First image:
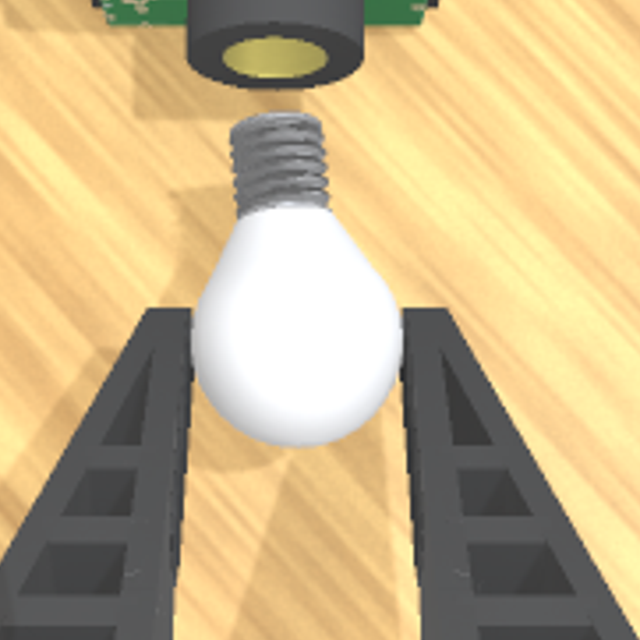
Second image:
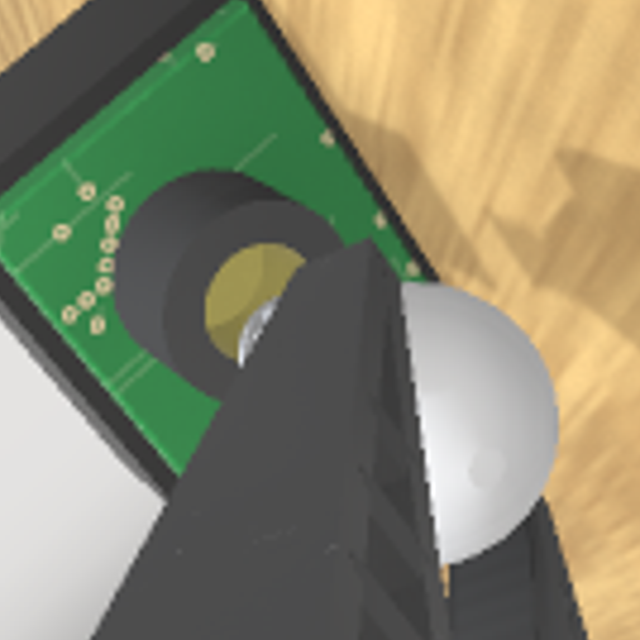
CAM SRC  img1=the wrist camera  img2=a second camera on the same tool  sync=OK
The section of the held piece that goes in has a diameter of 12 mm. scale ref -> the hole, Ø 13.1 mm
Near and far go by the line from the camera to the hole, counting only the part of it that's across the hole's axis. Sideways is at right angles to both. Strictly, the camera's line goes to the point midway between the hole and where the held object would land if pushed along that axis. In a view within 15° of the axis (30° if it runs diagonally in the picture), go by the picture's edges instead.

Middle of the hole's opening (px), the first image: (275, 58)
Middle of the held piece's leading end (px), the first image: (275, 127)
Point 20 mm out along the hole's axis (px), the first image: (274, 212)
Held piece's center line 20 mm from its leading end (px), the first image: (291, 285)
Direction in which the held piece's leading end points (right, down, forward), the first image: [-0.10, -0.98, 0.19]
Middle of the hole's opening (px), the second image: (260, 303)
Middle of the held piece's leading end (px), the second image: (289, 347)
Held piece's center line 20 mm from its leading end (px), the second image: (380, 403)
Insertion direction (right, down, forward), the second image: [-0.53, -0.35, 0.77]
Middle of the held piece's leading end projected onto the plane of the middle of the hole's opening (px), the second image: (244, 317)
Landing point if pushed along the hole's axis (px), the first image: (275, 51)

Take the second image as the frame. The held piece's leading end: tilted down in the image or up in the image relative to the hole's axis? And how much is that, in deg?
1° down

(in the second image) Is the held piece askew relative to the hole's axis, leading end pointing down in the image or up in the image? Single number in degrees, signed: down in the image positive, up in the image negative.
1
